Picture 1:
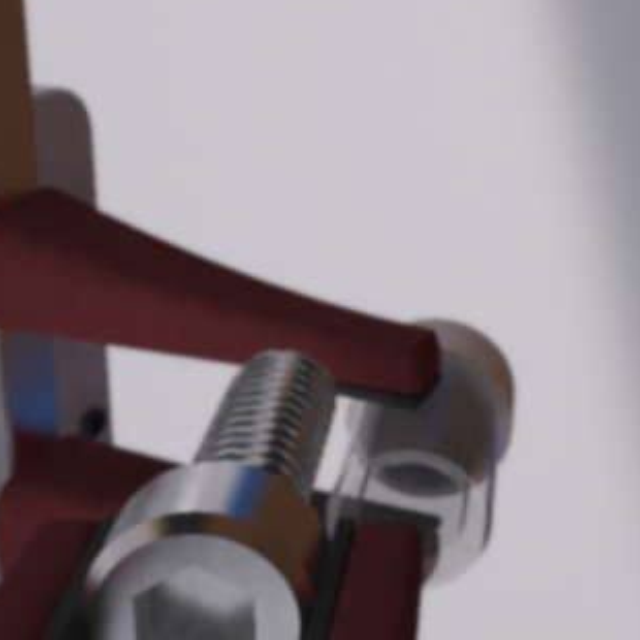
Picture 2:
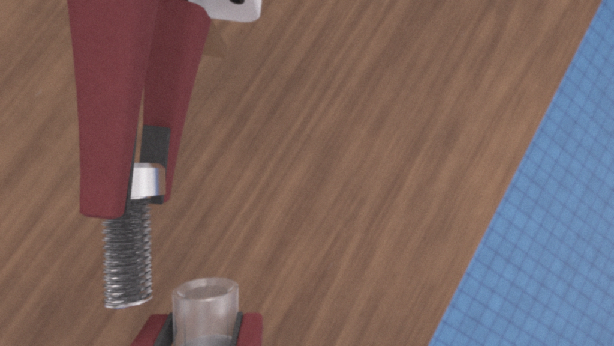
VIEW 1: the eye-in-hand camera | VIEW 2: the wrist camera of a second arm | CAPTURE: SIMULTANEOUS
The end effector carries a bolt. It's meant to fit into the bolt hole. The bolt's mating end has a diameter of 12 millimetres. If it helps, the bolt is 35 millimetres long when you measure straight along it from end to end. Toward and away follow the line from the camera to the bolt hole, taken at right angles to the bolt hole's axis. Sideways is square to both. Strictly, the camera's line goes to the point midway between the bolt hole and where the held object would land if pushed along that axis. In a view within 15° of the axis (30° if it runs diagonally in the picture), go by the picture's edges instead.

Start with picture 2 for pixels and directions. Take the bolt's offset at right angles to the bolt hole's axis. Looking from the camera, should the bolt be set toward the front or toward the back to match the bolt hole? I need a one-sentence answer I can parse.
It should be set toward the back.
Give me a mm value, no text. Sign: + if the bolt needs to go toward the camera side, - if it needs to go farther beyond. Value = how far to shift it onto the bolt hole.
-6.6
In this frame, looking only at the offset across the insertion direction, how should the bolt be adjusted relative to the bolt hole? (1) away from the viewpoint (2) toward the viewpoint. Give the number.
1
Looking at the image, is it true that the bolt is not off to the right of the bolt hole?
Yes
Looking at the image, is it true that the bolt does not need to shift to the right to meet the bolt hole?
No
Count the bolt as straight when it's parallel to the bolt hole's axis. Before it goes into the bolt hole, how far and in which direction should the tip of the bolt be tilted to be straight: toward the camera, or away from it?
2° away from the camera
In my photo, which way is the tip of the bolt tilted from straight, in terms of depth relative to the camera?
Toward the camera
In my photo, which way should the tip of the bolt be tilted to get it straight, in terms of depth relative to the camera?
Away from the camera
